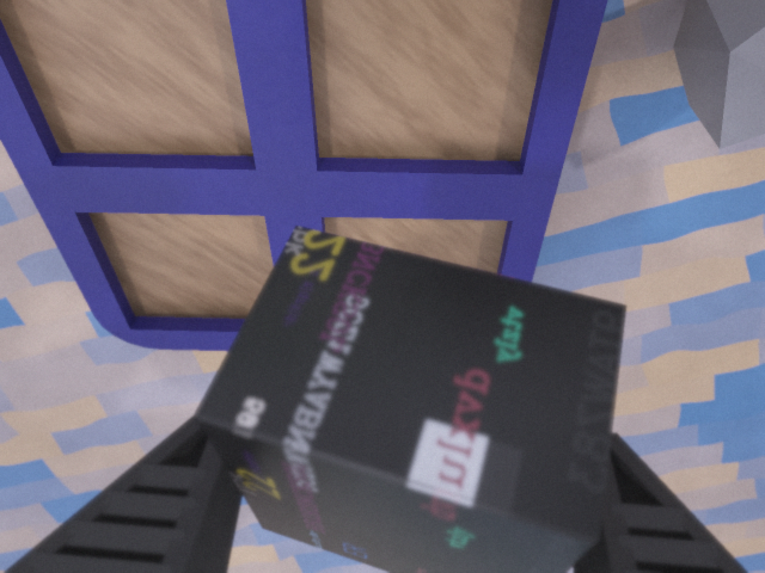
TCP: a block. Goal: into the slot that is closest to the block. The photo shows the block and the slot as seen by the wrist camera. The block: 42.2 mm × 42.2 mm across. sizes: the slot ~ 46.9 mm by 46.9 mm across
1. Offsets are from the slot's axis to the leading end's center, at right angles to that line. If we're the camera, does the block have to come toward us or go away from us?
toward us

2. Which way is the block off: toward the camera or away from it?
Away from the camera, 11.5 mm.

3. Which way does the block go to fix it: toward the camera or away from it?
Toward the camera, 11.5 mm.

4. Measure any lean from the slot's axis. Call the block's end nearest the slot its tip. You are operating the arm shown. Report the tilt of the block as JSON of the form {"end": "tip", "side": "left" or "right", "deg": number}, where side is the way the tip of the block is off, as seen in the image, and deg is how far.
{"end": "tip", "side": "right", "deg": 17}

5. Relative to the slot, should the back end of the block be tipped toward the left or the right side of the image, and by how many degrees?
Toward the right side, 17 degrees

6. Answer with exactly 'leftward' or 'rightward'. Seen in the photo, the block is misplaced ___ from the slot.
rightward

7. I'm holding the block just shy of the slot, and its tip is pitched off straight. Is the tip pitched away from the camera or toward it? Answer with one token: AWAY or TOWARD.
TOWARD
